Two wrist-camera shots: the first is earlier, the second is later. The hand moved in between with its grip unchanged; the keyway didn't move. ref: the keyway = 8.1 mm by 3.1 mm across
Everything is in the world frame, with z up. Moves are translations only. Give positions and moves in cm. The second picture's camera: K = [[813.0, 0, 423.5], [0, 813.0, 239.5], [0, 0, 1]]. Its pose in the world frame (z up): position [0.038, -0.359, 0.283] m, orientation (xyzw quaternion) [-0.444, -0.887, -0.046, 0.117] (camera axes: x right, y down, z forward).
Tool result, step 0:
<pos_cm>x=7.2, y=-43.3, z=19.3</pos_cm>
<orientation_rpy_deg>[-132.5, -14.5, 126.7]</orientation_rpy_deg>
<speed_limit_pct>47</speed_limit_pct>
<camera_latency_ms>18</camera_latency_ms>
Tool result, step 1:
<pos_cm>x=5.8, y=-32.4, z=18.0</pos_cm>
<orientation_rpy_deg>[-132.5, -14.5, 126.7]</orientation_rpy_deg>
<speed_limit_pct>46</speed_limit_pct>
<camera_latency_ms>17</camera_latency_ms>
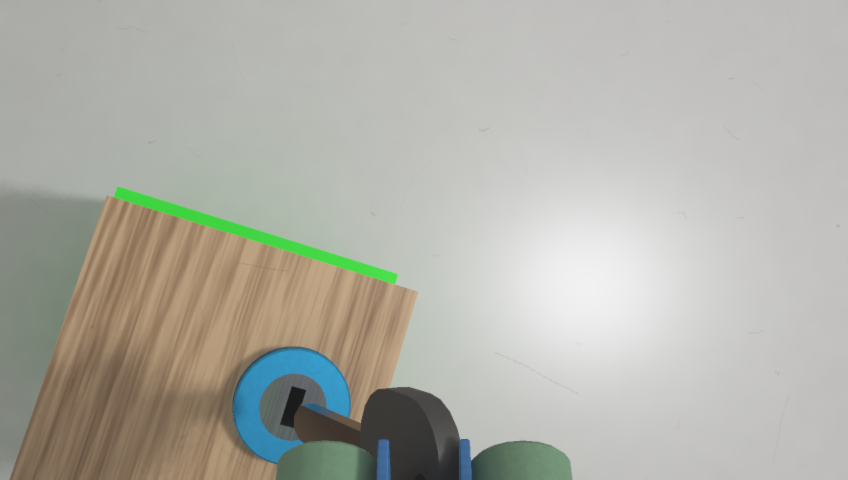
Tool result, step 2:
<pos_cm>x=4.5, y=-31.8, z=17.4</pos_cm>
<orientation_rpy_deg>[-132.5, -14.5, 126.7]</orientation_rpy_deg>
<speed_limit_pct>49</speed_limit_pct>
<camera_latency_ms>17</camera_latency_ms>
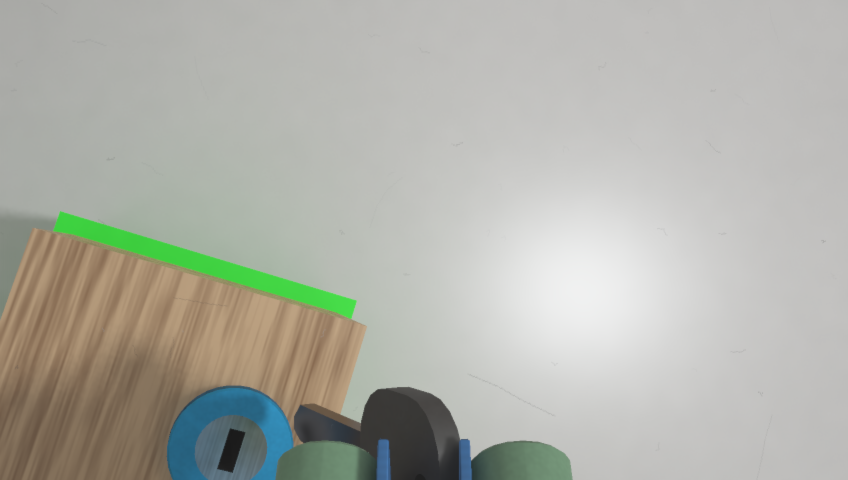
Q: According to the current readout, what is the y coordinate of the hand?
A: -31.8
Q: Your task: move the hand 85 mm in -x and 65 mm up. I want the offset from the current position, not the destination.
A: x=-8.5, y=0.0, z=6.5
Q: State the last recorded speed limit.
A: 49%
